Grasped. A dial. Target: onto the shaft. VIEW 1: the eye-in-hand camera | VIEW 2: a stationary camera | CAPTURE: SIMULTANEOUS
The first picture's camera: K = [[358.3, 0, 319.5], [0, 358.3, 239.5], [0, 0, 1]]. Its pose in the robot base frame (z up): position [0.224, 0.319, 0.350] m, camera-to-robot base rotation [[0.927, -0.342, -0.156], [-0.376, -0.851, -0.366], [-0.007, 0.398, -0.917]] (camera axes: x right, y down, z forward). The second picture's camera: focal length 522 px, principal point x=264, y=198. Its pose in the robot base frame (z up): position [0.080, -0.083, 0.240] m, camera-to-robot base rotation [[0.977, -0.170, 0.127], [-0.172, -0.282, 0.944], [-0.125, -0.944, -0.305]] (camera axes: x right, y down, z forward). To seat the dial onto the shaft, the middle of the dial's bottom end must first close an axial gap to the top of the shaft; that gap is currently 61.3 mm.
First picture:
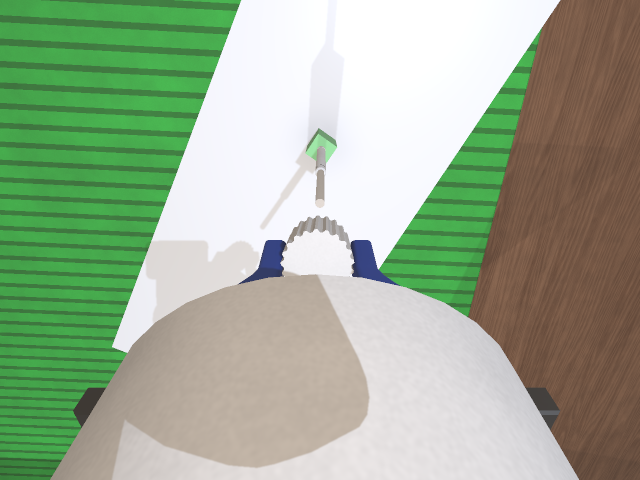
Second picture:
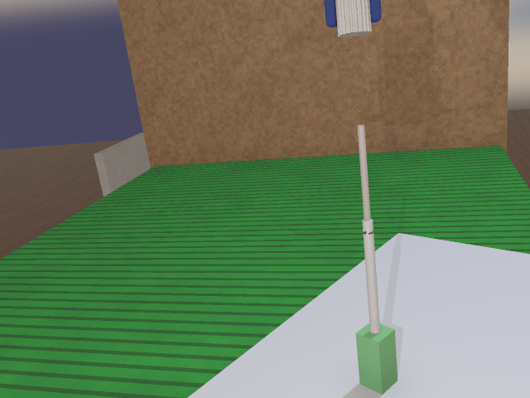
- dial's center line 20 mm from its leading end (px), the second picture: x=352, y=3
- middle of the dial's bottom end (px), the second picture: x=354, y=34
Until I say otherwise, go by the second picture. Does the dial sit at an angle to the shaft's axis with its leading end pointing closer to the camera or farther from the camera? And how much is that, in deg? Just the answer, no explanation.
closer, 9.1°
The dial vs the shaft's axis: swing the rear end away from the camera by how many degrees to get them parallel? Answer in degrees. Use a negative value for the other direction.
-9.1
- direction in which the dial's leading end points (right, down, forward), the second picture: [0.10, 0.98, 0.15]
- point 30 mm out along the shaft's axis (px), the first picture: x=319, y=223
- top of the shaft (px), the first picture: x=319, y=203
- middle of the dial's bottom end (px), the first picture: x=319, y=245
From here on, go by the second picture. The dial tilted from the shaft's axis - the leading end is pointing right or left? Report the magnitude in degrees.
right, 0.2°
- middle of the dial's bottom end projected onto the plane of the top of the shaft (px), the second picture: x=361, y=124
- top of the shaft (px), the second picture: x=360, y=125
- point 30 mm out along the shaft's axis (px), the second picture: x=357, y=82
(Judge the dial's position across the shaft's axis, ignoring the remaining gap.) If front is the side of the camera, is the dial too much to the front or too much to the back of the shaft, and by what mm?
Too much to the back, 3.2 mm.
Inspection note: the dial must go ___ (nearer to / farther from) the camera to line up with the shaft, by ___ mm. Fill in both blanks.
Nearer to, 3.2 mm
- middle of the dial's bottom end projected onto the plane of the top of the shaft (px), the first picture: x=320, y=197
